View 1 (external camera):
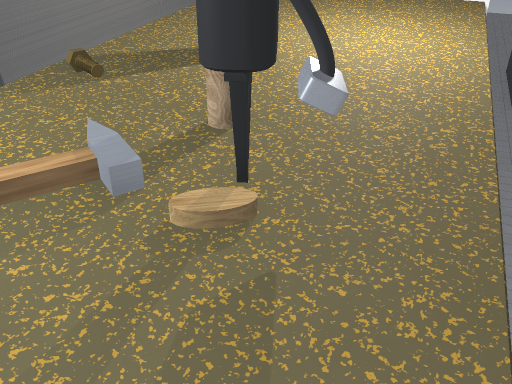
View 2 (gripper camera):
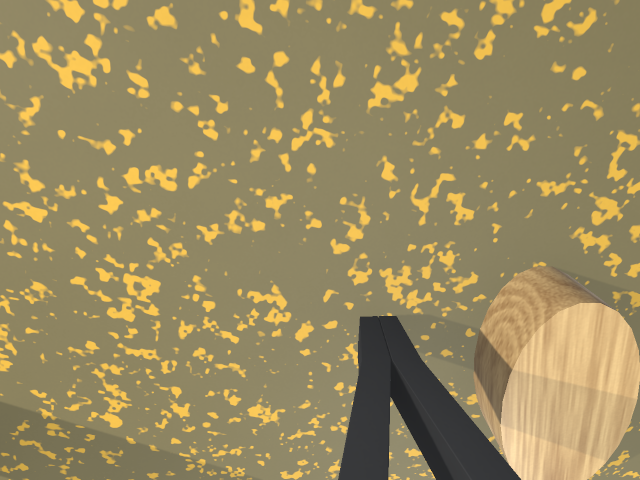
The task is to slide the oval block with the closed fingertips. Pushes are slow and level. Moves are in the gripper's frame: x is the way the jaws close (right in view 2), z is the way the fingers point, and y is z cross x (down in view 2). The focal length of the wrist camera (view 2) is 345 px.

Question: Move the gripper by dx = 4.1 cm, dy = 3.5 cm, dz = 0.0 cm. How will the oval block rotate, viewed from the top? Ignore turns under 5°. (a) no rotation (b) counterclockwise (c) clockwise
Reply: b
